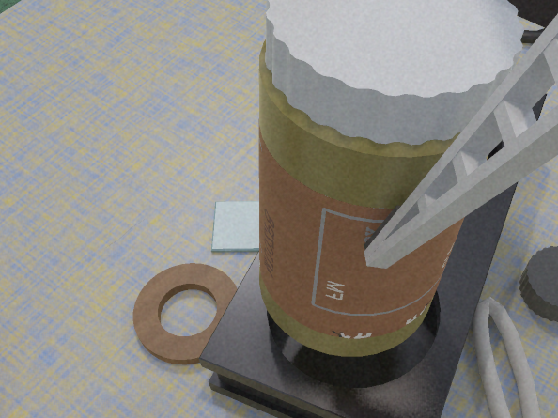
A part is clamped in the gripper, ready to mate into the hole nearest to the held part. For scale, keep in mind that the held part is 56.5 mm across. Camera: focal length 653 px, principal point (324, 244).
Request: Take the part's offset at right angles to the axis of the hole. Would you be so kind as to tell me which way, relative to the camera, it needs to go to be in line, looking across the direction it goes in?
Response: Toward the camera
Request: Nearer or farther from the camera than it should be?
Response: farther
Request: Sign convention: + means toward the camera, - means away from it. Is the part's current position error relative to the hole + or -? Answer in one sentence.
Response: The error is -.
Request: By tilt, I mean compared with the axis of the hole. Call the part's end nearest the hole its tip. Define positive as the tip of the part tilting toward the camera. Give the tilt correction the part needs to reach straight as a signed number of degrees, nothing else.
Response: -5
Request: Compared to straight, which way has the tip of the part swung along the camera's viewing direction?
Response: Toward the camera
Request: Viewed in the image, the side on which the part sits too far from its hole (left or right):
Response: Left
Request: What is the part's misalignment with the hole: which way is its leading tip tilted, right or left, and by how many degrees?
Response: Left, 4 degrees
